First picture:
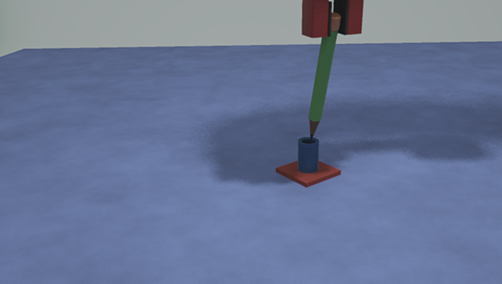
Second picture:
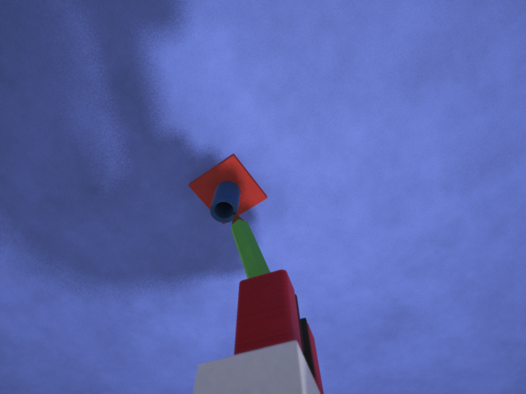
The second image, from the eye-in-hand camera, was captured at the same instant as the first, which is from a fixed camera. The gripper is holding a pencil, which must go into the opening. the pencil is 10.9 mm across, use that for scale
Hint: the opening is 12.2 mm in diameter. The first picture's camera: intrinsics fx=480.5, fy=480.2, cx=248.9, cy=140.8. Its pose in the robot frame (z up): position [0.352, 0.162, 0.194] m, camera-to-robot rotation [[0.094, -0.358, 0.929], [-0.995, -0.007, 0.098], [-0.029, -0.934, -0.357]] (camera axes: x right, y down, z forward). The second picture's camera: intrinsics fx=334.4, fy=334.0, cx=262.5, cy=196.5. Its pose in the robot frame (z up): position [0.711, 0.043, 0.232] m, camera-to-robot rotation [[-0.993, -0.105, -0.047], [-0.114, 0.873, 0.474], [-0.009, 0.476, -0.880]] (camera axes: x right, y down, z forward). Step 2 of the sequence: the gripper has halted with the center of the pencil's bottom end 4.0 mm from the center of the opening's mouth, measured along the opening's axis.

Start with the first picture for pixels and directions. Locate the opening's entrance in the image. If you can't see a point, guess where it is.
(308, 140)
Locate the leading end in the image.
(311, 138)
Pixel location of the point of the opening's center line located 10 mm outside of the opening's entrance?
(308, 129)
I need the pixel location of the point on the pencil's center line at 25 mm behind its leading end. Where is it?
(315, 112)
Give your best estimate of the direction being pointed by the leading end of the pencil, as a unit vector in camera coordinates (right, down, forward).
[-0.07, 0.81, 0.58]
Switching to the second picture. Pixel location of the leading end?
(234, 212)
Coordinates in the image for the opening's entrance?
(223, 211)
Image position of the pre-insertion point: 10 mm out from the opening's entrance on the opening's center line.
(222, 219)
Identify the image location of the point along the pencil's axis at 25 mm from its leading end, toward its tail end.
(241, 231)
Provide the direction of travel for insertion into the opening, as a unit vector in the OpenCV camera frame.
[0.01, -0.48, 0.88]
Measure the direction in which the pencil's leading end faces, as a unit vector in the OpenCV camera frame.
[-0.24, -0.38, 0.89]
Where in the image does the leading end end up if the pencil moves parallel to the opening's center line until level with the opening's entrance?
(234, 209)
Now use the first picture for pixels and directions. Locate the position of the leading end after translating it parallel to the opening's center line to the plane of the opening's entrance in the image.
(311, 143)
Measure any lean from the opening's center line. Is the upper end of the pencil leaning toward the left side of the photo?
No
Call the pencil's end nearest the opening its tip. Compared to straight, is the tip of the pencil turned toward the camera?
No
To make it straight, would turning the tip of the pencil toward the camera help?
Yes
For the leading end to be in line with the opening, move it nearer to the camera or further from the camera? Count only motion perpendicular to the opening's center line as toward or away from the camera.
Further
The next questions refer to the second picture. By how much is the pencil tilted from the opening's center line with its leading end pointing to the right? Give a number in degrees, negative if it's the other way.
-13
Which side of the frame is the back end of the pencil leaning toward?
Right
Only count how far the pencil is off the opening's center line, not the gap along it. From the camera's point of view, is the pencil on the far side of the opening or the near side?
The near side
